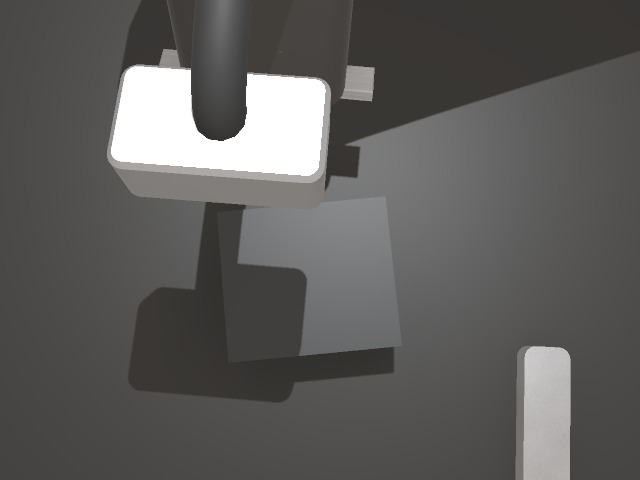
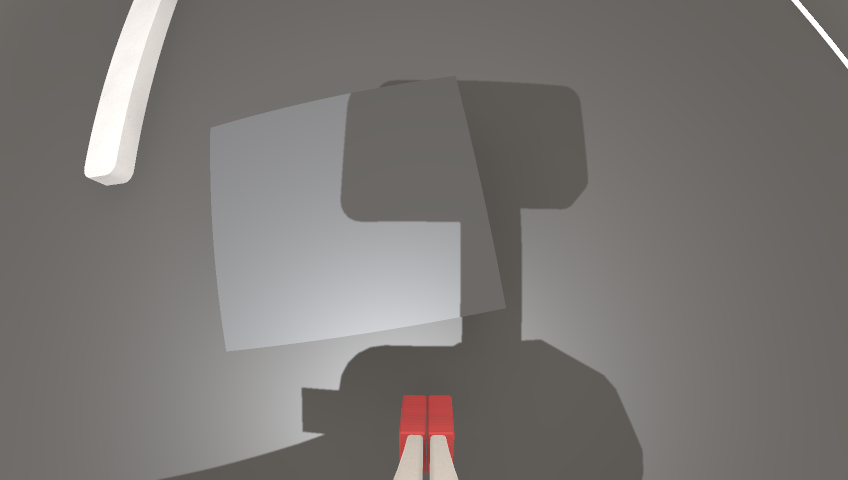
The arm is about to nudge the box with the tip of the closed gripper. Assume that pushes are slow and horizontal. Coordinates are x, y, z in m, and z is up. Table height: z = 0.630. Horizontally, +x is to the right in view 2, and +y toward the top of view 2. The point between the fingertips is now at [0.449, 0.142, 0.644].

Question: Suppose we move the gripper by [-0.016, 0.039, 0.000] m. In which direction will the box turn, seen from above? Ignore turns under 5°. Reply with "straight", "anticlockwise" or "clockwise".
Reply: straight

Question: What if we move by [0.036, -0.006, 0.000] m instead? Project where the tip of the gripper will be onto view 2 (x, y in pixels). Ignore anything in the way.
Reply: [544, 429]
